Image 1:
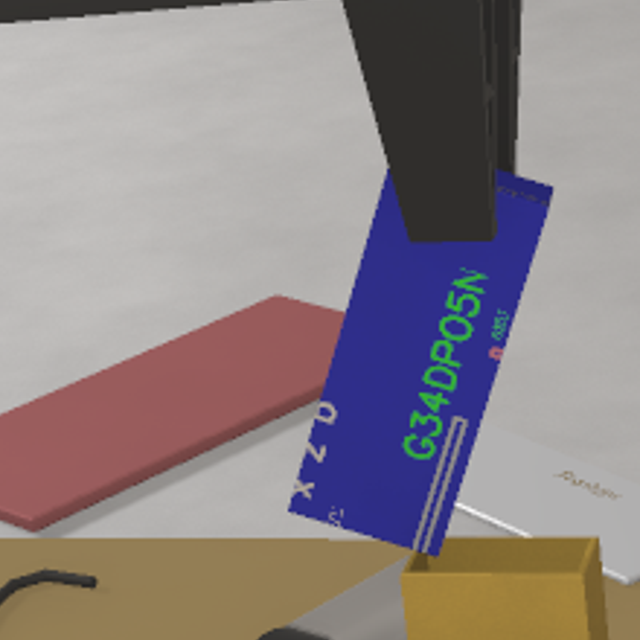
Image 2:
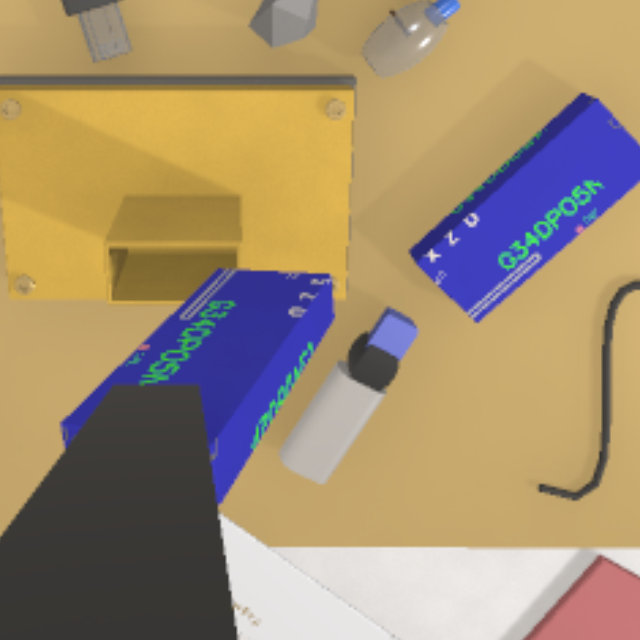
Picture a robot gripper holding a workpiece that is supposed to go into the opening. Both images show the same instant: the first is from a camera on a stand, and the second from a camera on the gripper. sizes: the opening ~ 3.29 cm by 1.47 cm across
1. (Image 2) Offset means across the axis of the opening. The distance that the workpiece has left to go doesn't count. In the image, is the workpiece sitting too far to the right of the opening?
Yes

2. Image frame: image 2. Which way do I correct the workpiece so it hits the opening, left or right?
left

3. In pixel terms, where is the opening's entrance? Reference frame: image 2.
(173, 274)

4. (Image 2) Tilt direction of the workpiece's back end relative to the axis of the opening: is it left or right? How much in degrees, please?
22° left

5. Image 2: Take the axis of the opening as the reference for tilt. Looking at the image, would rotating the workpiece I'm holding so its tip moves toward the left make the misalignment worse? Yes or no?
No

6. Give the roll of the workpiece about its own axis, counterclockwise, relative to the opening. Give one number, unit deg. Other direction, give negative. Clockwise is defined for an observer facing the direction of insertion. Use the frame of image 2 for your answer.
+6

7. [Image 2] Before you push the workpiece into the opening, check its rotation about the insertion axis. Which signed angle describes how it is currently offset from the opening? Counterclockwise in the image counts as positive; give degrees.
+6°

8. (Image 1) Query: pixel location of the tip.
(366, 522)

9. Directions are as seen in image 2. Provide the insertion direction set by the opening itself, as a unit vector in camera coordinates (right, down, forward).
[0.00, -0.30, 0.95]

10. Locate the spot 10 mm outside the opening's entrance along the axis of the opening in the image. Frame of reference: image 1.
(494, 507)

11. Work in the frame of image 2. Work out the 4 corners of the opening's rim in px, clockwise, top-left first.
(109, 247), (236, 247), (236, 300), (111, 300)

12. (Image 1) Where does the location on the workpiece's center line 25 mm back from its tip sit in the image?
(401, 409)

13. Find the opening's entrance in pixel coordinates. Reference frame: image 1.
(499, 554)

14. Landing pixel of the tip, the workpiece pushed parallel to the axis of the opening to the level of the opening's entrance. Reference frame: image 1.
(370, 548)

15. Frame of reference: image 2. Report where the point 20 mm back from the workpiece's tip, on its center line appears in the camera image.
(248, 327)

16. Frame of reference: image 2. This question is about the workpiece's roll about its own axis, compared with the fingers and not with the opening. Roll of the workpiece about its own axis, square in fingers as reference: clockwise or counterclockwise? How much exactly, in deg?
6° counterclockwise

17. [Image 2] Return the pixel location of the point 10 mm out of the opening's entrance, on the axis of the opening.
(170, 289)

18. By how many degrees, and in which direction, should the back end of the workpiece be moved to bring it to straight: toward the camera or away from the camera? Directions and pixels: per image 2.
3°, toward the camera

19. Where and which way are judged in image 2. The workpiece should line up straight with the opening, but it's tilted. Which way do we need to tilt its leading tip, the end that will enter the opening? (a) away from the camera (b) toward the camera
a

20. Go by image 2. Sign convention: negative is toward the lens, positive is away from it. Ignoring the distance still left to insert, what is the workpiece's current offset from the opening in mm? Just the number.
1.8

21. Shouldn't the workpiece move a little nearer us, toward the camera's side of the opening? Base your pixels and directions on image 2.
Yes

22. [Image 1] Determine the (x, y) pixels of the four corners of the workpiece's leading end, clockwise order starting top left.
(297, 486), (444, 531), (437, 558), (287, 512)

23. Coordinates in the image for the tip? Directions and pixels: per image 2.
(276, 292)

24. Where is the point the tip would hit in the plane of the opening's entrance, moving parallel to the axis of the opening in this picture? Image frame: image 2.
(274, 283)

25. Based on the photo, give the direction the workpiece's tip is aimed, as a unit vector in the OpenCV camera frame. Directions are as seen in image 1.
[-0.27, 0.87, 0.42]

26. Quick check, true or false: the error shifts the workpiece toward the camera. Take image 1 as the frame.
False
